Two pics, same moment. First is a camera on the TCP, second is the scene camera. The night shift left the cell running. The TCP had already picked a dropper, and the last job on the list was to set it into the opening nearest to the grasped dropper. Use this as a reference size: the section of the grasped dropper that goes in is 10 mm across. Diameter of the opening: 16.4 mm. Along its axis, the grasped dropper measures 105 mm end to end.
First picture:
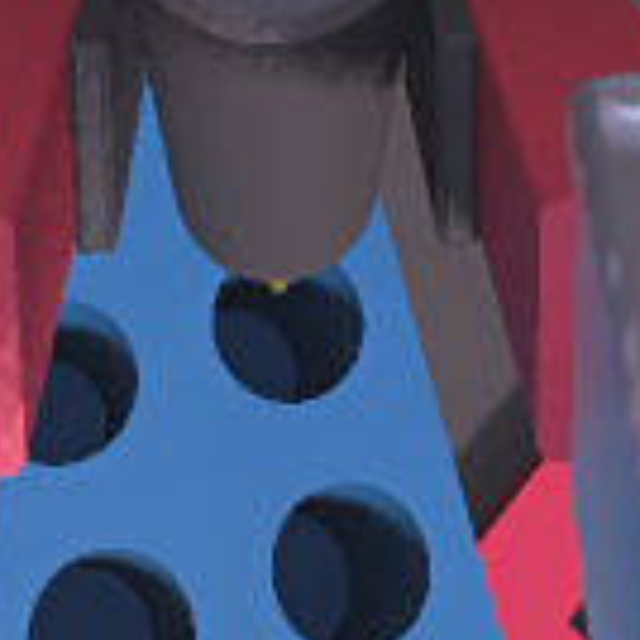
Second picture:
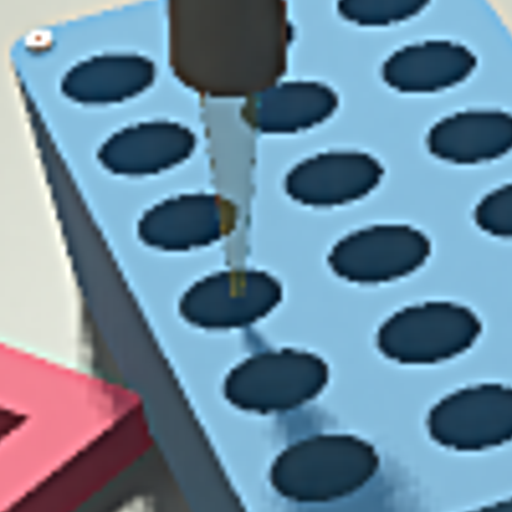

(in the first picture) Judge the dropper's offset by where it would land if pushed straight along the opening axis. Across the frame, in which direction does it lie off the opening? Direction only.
left
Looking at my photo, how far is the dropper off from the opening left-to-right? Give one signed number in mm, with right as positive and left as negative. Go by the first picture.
-1.7 mm
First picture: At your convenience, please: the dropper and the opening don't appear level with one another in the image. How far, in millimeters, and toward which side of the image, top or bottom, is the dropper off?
Toward the top, 3.5 mm
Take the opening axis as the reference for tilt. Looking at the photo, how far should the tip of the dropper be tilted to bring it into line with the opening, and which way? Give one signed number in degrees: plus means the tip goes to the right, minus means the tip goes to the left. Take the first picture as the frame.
-9.6°
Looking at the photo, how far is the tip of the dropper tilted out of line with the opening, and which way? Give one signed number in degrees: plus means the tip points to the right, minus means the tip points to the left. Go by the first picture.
9.6°
